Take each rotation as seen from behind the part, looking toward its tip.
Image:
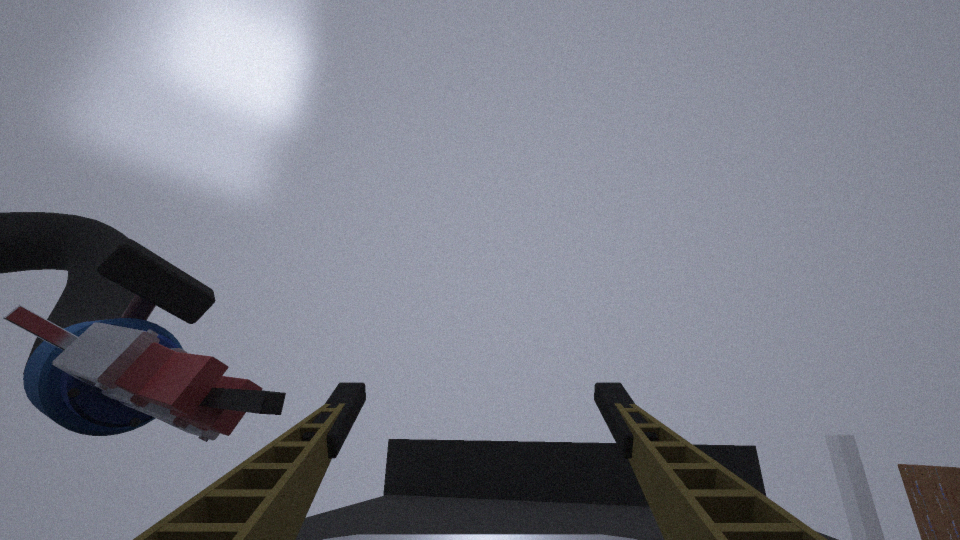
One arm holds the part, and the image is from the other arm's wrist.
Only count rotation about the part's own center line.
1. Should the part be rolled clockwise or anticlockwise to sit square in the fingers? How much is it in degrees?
Anticlockwise, 24°
